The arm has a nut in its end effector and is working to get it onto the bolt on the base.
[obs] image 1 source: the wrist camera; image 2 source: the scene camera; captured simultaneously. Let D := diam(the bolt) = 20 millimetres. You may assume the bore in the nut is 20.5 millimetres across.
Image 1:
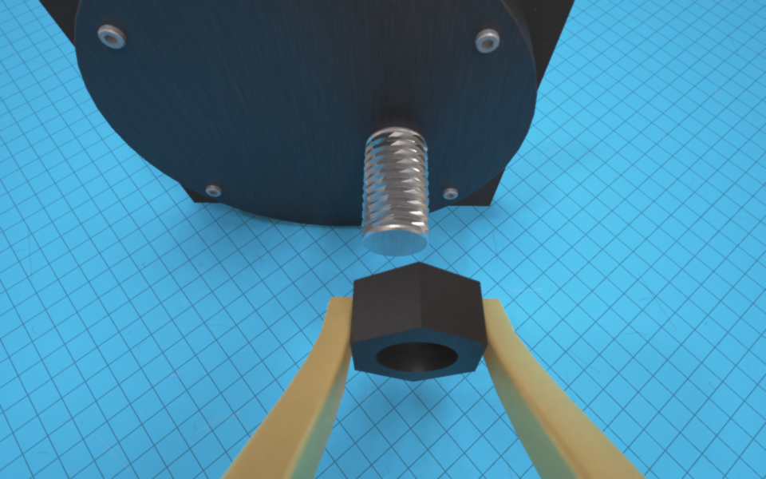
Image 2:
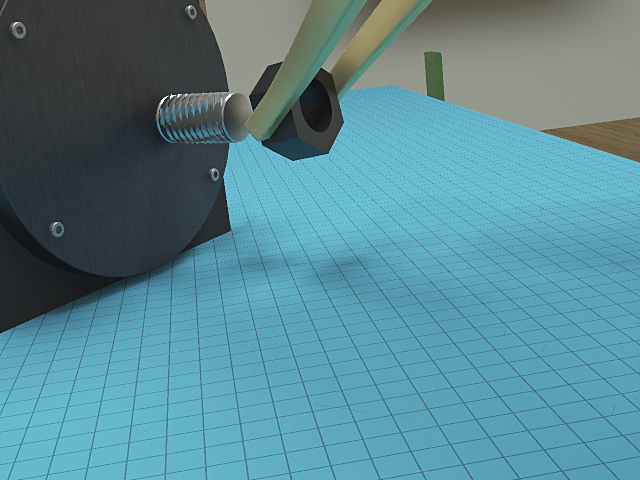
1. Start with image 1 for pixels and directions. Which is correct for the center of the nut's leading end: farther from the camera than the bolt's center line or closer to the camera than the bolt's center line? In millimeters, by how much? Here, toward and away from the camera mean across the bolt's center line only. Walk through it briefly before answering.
Image 1: leading end at (415, 297), bolt at (395, 243)
Image 2: leading end at (279, 114), bolt at (238, 117)
Let g be the gap along the axis, d the offset away from image 1's camera, and s the offset to the right in image 1
s ≈ 5.4 mm
In image 1 it looks 14.4 mm out along the axis: 0.91 g + 0.42 d - 0.01 s = 14.4
In image 2 it looks -0.8 mm across the axis (down is positive): 0.98 d - 0.18 s = -0.8
Solving: g = 15.8 mm, d = 0.2 mm
So: Farther, 0.2 mm
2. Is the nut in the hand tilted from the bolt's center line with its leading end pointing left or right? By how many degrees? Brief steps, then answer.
Leading end at (415, 297)
10 mm back along its center line: (416, 331)
If it were straight, that would be at (415, 334)
The difference has a component of 0.3 px right
At about 3.86 px/mm, that's 0.3 / 3.86 = 0.1 mm
Its rear end leans asin(0.1 / 10) = 1° that way, so its leading end points left
So: Left, 1 degree
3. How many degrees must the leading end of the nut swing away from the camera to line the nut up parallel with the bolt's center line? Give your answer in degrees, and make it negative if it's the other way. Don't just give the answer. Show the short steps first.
Leading end at (415, 297)
10 mm back along its center line: (416, 331)
If it were straight, that would be at (415, 334)
The difference has a component of 1.6 px closer to the camera
At about 0.94 px/mm, that's 1.6 / 0.94 = 1.7 mm
Its rear end leans asin(1.7 / 10) = 10° that way, so its leading end points farther from the camera
So: -10
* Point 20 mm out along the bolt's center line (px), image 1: (395, 312)
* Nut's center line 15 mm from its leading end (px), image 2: (311, 106)
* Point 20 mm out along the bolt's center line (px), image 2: (280, 116)
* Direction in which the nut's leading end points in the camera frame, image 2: [-0.81, 0.11, 0.57]
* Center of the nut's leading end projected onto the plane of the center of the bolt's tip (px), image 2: (246, 115)
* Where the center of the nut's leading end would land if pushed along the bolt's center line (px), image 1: (414, 244)
